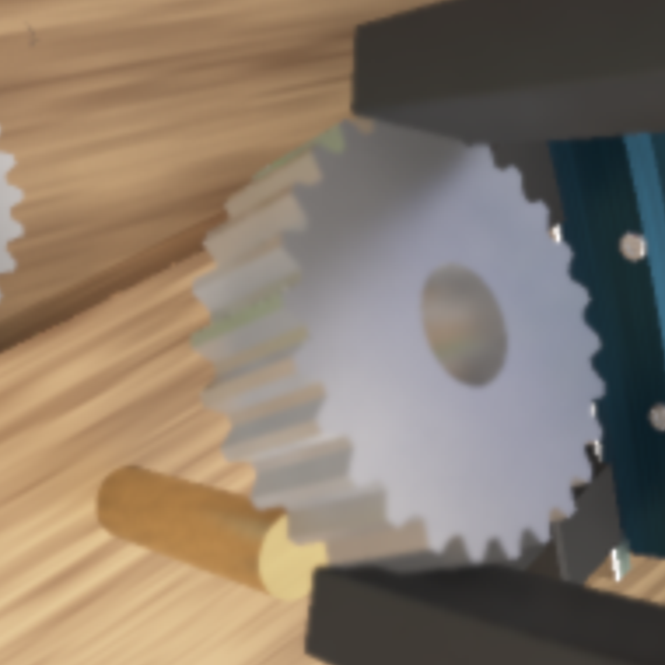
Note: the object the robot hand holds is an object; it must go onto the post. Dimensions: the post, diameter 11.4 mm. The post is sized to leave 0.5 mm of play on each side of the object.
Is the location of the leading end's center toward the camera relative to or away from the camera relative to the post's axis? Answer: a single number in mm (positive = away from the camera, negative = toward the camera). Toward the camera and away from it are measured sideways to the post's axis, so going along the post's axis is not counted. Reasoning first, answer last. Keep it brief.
Leading end at (371, 359), post at (295, 555)
Gap along the axis ≈ 18.3 mm
Pushed straight on, it lands at (263, 350)
Its miss has a component of 73.8 px toward the camera
Scale that way ≈ 6.43 px/mm
Offset = 73.8 / 6.43 = 11.5 mm
Answer: -11.5
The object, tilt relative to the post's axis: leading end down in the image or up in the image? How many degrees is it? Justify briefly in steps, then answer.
Leading end at (371, 359)
10 mm back along its center line: (440, 333)
If it were straight, that would be at (441, 364)
The difference has a component of 30.0 px up in the image
At about 10.23 px/mm, that's 30.0 / 10.23 = 2.9 mm
Its back end leans asin(2.9 / 10) = 17° that way, so its leading end points down in the image
Answer: down, 17 deg
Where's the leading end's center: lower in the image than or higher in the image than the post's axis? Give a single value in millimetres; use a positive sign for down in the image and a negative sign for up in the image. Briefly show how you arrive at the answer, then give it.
Leading end at (371, 359), post at (295, 555)
Gap along the axis ≈ 18.3 mm
Pushed straight on, it lands at (263, 350)
Its miss has a component of 194.8 px up in the image
Scale that way ≈ 8.36 px/mm
Offset = 194.8 / 8.36 = 23.3 mm
Answer: -23.3
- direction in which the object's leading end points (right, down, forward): [-0.53, 0.32, 0.79]
